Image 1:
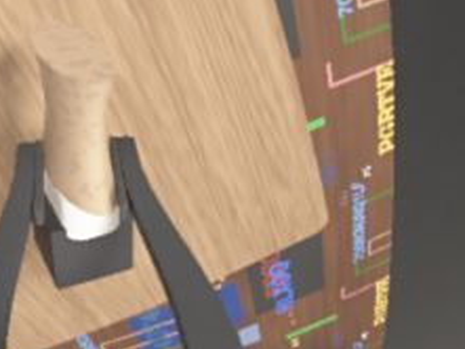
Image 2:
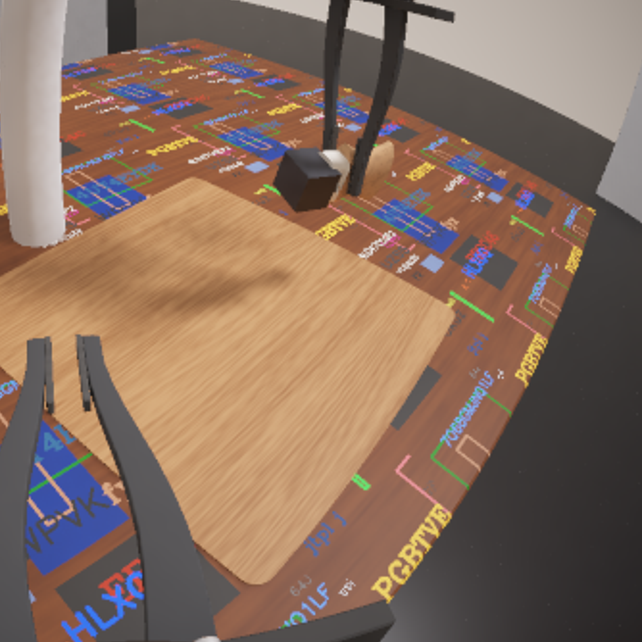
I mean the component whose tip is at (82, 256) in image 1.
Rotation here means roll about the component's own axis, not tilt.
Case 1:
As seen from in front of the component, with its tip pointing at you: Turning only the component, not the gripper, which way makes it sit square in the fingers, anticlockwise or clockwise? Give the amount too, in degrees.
Anticlockwise, 17°
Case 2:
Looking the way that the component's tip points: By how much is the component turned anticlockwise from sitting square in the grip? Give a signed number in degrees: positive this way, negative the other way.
17
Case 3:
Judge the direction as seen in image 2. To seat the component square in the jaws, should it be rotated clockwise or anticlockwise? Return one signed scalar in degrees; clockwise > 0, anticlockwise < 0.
-17
